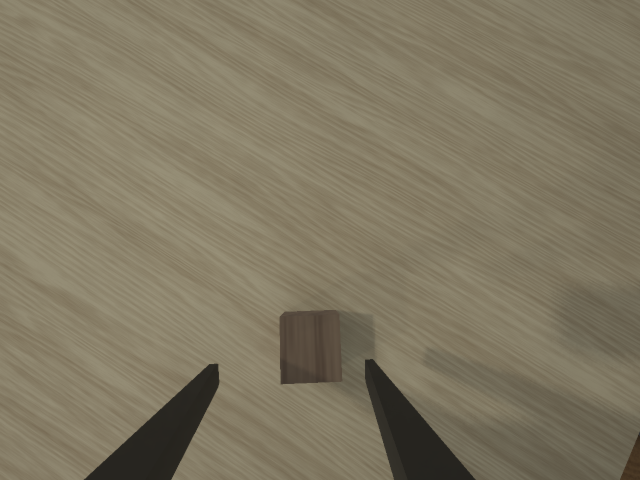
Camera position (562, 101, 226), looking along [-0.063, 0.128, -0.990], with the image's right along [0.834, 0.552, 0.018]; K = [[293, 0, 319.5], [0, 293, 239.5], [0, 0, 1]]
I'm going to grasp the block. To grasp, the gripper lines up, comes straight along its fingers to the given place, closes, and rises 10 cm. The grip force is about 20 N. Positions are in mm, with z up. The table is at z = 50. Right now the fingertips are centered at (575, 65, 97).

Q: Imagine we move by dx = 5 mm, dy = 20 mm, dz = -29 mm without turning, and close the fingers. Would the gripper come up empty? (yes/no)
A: no

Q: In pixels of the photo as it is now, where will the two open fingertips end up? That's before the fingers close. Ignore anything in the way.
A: (266, 327) and (383, 324)
